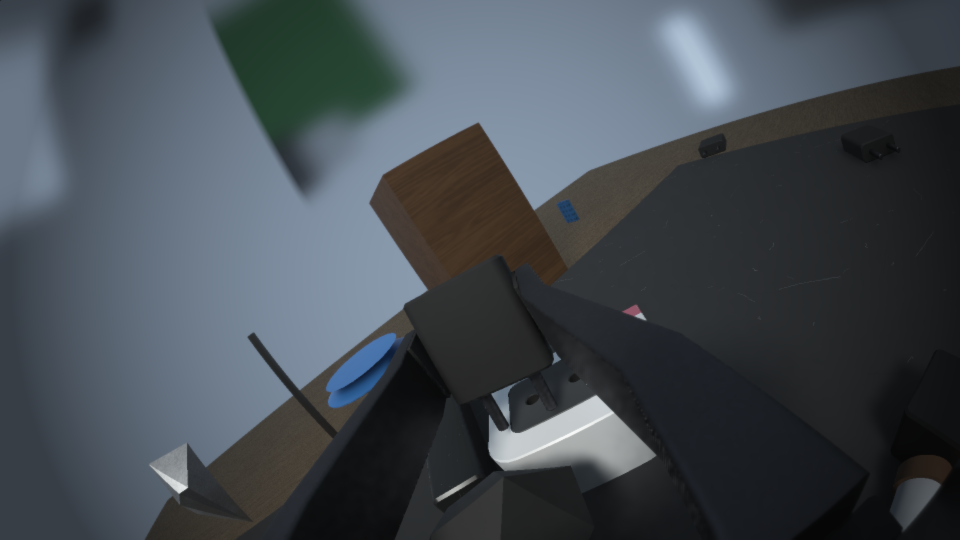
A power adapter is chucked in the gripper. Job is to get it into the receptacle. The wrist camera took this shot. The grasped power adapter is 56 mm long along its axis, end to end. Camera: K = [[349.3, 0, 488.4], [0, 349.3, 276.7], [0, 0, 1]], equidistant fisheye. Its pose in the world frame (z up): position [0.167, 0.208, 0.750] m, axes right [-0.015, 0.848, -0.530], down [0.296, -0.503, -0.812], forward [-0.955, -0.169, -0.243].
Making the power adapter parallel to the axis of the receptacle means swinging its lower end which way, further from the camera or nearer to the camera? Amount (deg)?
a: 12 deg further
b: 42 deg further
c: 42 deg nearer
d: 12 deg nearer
a
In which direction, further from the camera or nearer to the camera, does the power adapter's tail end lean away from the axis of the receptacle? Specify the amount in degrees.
Further, 12 deg
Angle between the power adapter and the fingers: 104 deg
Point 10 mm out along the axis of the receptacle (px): (541, 370)
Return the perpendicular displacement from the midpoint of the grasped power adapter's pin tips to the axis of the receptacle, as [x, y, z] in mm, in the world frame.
[-13.5, 11.1, 0.0]
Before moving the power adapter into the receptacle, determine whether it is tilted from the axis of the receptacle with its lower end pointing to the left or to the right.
Left
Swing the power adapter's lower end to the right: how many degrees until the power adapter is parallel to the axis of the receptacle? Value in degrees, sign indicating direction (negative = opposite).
+6
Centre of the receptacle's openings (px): (553, 388)
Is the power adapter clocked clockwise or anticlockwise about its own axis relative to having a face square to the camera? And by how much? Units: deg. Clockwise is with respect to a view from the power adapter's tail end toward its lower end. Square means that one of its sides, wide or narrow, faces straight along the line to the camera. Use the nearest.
Clockwise, 14 deg
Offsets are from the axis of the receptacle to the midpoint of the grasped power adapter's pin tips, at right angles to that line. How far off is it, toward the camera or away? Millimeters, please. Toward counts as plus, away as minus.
+10 mm
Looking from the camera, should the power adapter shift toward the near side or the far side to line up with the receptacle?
Far side
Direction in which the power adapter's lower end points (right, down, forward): [0.47, 0.88, 0.03]
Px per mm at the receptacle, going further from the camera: 1.5
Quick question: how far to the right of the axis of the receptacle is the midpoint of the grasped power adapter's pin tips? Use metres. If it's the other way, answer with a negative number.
-0.014
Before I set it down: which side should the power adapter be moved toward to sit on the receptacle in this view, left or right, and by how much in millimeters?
Right, 14 millimeters
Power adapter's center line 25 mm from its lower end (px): (495, 360)
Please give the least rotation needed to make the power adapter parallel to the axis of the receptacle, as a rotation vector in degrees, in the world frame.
[3, 13, 0]
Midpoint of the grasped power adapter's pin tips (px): (528, 418)
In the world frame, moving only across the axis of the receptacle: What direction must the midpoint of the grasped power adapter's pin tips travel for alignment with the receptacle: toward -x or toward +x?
-x
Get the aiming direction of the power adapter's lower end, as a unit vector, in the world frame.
[0.23, -0.05, -0.97]
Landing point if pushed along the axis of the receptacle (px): (531, 422)
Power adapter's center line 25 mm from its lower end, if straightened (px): (490, 369)
